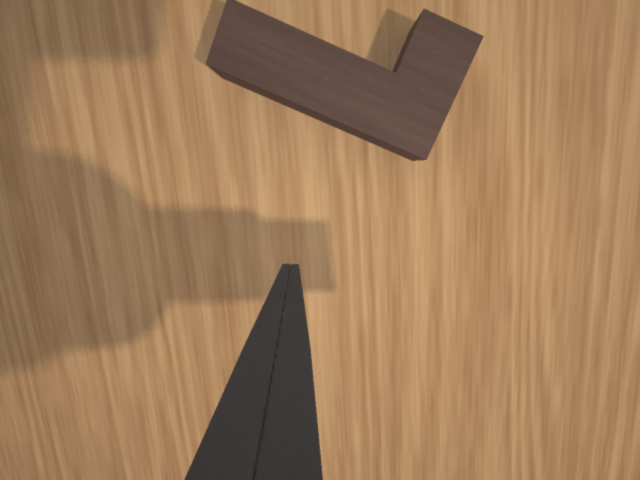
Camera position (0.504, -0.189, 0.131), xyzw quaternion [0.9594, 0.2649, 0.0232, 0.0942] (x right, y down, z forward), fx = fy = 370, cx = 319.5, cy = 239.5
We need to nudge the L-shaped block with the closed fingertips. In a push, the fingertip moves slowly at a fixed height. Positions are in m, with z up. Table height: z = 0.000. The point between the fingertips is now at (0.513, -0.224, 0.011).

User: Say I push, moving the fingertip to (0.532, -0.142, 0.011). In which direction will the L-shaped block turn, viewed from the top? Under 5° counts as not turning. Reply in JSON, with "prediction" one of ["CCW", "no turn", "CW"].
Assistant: {"prediction": "CCW"}

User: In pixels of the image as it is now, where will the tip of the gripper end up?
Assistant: (480, 78)
